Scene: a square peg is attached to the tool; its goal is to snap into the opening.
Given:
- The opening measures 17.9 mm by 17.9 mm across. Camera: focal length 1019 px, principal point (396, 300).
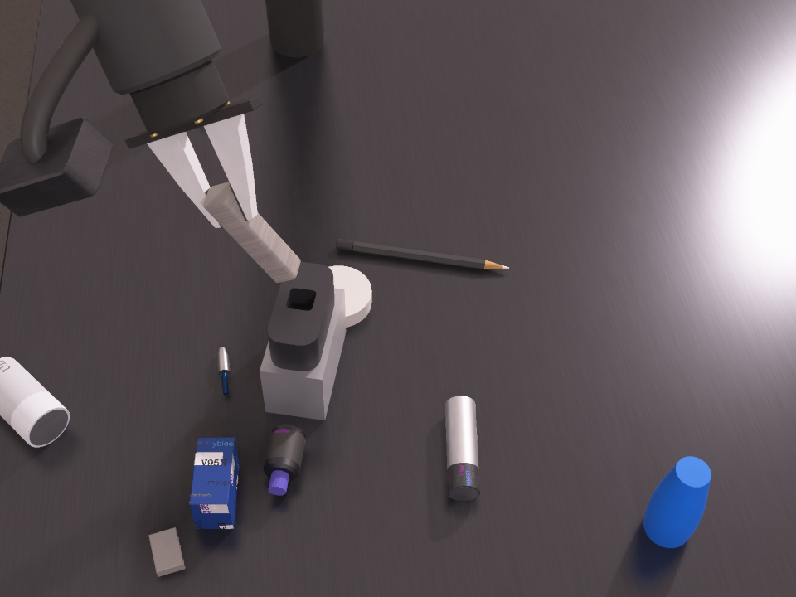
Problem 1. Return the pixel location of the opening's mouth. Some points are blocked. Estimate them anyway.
(301, 299)
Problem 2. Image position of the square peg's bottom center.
(287, 270)
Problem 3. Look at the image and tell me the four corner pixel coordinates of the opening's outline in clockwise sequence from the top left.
(291, 287), (317, 290), (311, 311), (285, 307)
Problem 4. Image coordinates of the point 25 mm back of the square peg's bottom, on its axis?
(266, 247)
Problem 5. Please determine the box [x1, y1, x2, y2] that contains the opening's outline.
[285, 287, 317, 311]
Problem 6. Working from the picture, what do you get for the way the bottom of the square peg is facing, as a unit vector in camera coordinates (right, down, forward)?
[0.47, 0.57, 0.67]
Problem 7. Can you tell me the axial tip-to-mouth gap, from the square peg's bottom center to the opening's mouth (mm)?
19.2
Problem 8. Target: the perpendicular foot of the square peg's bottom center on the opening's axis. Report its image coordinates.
(299, 280)
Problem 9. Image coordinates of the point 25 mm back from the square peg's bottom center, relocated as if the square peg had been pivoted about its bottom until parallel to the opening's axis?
(285, 245)
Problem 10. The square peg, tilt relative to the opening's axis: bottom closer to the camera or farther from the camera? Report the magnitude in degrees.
5 degrees closer
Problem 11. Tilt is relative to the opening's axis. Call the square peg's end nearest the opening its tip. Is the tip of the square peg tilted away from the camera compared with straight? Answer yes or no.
no
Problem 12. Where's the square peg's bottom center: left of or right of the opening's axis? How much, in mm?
7.0 mm left
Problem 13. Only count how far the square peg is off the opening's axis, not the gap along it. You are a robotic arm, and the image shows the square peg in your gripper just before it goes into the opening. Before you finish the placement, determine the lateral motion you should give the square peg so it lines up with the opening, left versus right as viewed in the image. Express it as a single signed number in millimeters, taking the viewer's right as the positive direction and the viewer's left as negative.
+7.0 mm
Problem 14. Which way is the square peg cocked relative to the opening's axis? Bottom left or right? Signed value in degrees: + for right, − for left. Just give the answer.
29
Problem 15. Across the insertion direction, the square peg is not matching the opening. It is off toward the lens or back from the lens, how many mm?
Back from the lens, 9.4 mm.
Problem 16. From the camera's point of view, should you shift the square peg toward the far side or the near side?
The near side
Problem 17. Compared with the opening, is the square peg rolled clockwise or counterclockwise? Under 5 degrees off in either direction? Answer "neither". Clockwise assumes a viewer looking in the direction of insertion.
neither
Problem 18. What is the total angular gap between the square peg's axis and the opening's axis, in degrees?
29
